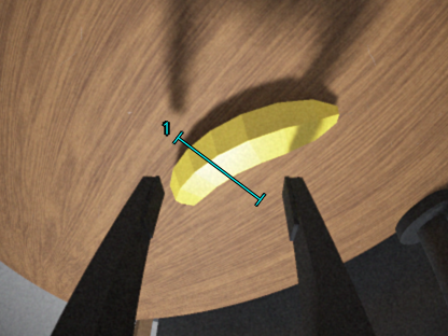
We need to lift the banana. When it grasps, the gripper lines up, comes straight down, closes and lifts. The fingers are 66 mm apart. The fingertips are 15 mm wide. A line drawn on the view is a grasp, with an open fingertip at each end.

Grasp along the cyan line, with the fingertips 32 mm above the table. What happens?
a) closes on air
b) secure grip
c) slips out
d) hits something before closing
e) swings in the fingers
a
